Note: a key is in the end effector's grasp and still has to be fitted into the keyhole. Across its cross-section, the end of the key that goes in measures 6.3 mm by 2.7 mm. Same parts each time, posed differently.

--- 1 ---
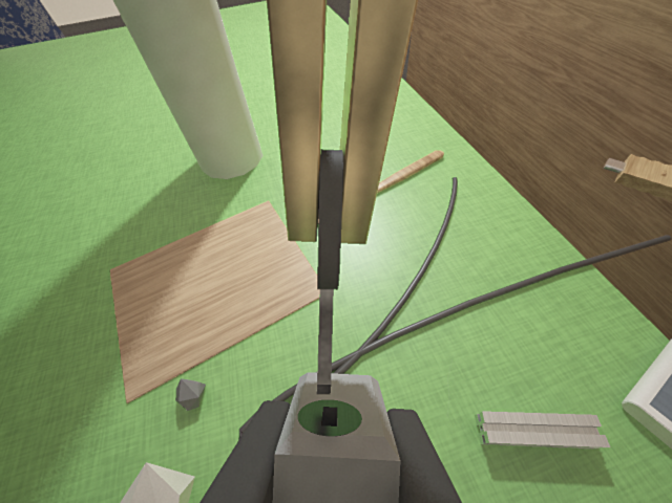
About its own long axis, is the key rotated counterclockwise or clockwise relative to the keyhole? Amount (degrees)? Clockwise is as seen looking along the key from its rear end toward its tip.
4° counterclockwise

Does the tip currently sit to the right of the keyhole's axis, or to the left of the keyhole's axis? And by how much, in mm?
1.5 mm left

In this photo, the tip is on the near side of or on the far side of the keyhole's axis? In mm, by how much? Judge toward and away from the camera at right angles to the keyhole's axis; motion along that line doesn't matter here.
3.8 mm to the far side

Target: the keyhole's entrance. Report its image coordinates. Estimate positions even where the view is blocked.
(329, 416)

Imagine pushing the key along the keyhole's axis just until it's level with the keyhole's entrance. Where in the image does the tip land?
(322, 405)

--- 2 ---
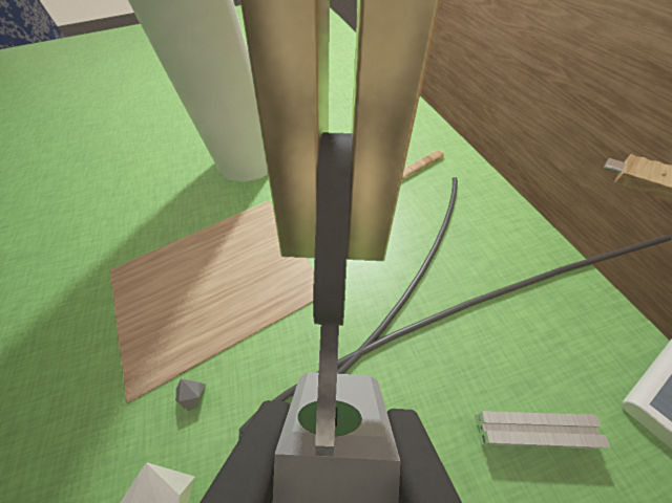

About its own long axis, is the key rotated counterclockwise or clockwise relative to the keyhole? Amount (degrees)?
0°

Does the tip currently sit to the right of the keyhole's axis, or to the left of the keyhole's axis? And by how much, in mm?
0.6 mm left

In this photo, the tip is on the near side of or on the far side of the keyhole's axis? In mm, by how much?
10.2 mm to the near side

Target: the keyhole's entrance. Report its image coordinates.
(329, 416)

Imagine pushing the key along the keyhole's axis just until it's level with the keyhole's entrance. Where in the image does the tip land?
(324, 452)
